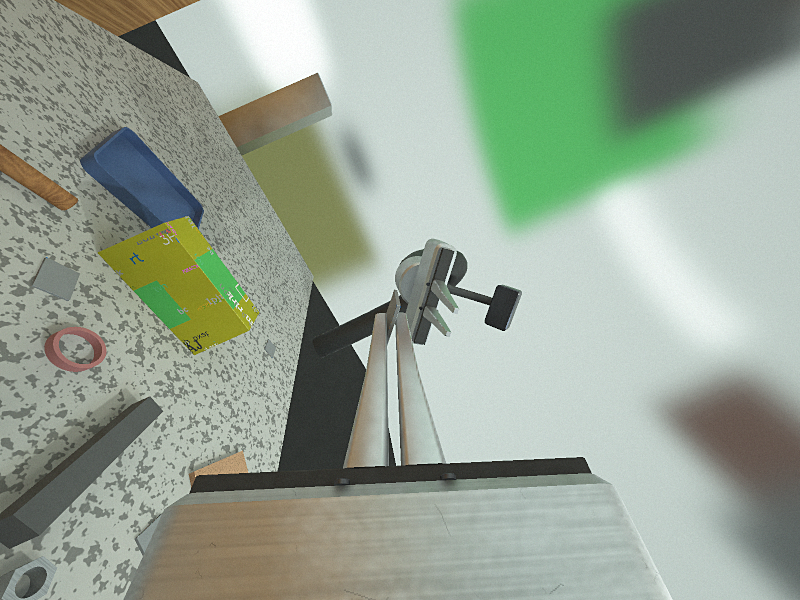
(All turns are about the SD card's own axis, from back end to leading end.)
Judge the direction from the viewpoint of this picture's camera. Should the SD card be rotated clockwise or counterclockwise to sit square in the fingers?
counterclockwise
